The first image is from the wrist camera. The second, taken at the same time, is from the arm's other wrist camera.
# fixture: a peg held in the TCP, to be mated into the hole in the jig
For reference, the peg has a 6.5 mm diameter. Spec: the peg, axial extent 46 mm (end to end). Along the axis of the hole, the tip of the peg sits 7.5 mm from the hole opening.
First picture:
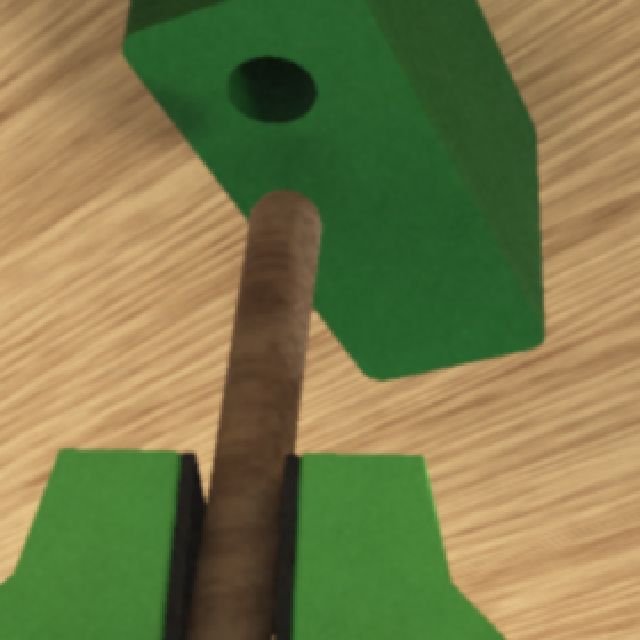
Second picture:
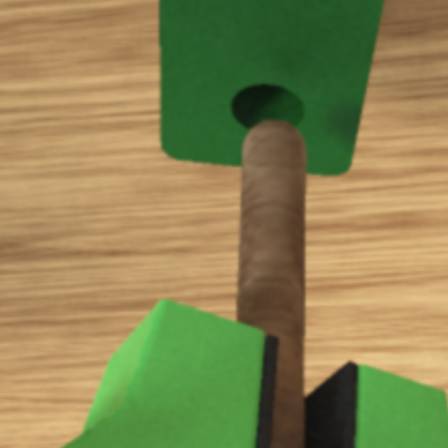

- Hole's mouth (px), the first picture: (271, 91)
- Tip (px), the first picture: (288, 199)
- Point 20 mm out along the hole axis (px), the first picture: (256, 267)
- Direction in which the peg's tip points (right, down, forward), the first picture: [0.08, -0.86, 0.50]
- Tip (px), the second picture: (274, 127)
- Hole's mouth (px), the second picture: (267, 109)
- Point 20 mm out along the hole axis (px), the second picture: (255, 260)
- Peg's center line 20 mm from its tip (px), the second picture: (271, 293)
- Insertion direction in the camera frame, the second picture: [0.02, -0.87, 0.50]
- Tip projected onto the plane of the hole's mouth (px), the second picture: (279, 72)
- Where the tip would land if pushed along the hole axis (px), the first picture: (293, 137)

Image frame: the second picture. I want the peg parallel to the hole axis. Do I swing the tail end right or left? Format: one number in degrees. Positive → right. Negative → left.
-2

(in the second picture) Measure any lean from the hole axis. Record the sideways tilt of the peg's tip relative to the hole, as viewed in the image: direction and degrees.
Left, 2°

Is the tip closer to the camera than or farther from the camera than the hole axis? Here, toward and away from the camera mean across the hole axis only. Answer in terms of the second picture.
Closer

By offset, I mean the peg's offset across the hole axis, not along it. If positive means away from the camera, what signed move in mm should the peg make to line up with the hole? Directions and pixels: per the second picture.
+6.0 mm
